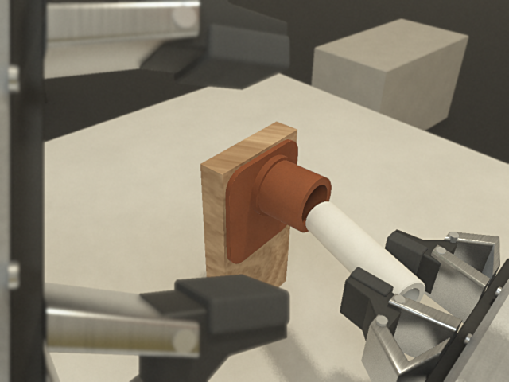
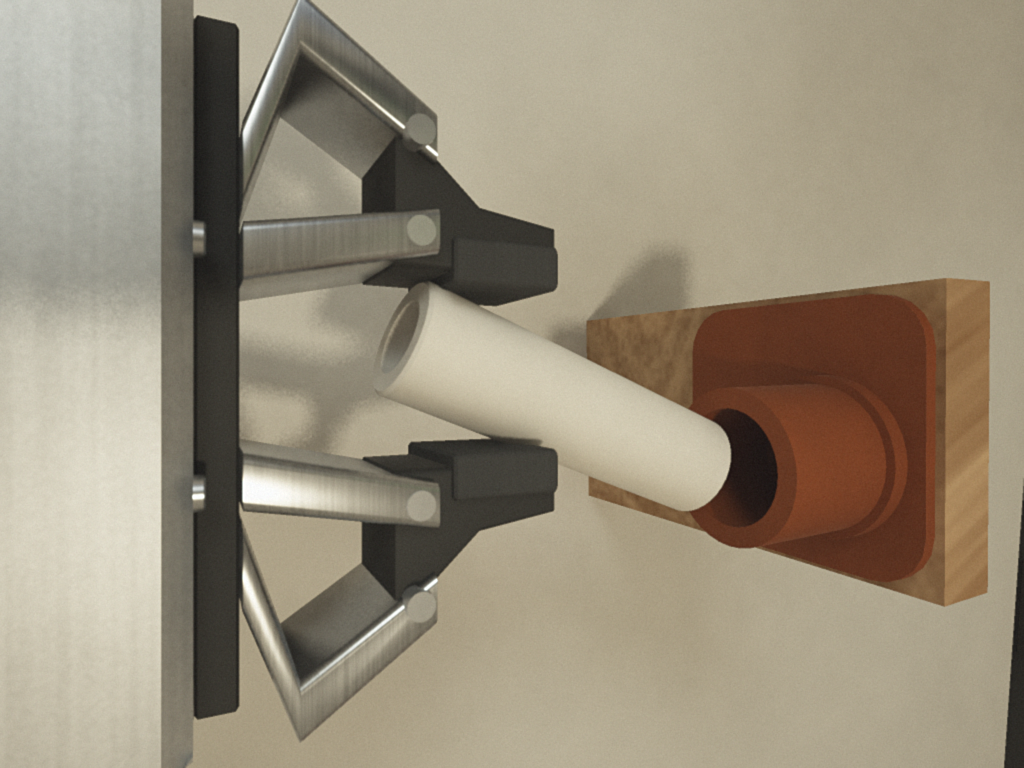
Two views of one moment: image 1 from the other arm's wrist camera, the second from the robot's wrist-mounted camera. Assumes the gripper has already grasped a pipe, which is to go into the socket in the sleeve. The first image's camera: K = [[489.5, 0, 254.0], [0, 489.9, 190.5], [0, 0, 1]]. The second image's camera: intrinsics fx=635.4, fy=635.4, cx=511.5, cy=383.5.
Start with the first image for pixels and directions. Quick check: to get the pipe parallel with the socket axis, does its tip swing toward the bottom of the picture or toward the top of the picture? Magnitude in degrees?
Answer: Down, 13.3°
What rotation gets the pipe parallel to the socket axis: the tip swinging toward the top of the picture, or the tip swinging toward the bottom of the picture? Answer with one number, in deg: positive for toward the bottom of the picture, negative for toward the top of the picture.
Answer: +13.3
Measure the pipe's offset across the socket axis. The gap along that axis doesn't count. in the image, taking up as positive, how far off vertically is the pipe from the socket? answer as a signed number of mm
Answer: -4.7 mm
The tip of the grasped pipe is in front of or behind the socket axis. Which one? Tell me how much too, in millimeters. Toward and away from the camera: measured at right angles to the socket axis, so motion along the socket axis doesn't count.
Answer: Behind, 3.6 mm
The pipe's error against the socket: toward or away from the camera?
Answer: Away
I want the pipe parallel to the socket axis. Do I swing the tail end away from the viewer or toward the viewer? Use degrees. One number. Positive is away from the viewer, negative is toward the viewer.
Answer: +18.6
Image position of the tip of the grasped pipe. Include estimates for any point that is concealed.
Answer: (321, 217)
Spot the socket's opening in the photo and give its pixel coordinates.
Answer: (314, 205)
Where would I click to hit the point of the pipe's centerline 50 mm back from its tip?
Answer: (377, 270)
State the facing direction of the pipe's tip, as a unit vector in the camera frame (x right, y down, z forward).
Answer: [-0.46, -0.49, 0.74]
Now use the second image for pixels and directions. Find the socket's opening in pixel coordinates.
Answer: (728, 467)
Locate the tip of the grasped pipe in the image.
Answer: (691, 464)
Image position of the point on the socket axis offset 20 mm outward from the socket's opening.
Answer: (656, 476)
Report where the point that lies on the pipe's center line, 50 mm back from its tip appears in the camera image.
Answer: (505, 382)
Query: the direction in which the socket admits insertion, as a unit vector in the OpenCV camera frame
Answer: [0.89, -0.03, 0.46]
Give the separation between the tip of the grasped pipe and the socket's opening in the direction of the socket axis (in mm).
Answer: 5.2 mm
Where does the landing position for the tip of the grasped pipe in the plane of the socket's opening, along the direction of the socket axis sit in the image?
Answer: (708, 462)
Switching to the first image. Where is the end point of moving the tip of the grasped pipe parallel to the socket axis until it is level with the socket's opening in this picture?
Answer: (313, 213)
